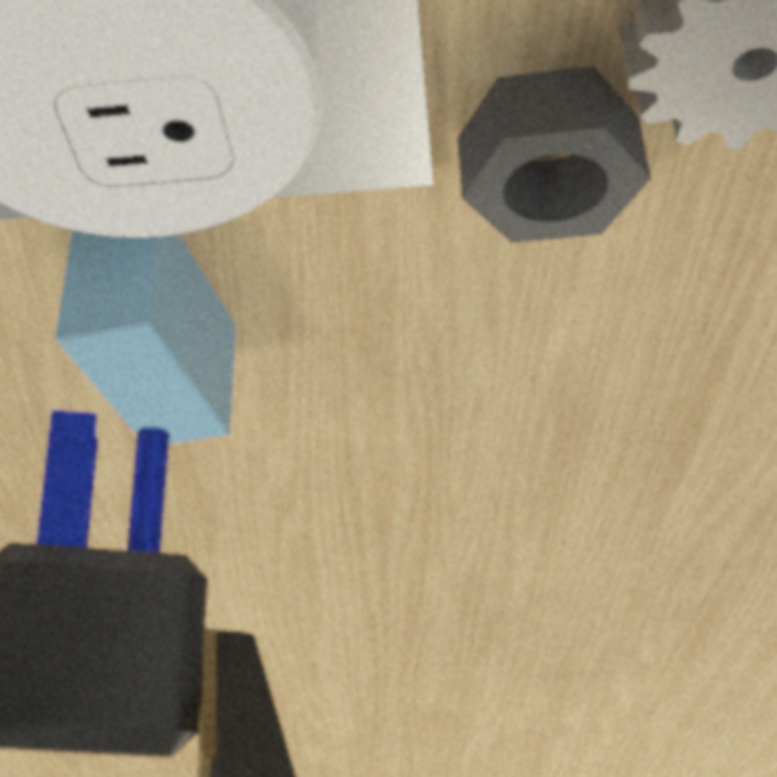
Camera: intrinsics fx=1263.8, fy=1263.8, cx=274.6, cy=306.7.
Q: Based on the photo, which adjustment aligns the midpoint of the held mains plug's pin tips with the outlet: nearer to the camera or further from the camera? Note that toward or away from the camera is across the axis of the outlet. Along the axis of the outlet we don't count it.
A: further

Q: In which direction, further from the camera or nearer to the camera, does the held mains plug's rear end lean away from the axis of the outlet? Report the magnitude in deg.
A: further, 15 degrees

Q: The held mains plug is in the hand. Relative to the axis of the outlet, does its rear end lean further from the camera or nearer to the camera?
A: further

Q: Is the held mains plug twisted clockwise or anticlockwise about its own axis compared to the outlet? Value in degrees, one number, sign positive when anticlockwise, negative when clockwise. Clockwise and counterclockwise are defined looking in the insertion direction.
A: -16

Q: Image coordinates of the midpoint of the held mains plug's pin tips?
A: [112, 426]

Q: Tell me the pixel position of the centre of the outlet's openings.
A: [146, 134]

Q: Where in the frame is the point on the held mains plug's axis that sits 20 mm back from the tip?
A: [98, 568]

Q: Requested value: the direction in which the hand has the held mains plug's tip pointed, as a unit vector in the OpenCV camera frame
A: [0.05, -0.93, 0.36]

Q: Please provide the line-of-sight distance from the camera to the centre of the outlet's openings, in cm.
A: 22.6 cm

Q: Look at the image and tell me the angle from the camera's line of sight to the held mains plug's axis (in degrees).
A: 75 degrees

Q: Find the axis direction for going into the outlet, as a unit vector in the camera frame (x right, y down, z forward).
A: [0.03, -0.81, 0.58]

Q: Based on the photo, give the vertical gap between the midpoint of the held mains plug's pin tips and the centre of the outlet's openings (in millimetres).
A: 63.6 mm

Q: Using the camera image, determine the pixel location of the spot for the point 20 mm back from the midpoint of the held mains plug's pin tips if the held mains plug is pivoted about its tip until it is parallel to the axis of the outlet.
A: [96, 557]

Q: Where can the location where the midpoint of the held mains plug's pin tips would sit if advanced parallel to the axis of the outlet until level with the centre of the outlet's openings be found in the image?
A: [150, 105]

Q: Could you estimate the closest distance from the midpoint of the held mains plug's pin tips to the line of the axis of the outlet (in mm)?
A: 7.3 mm
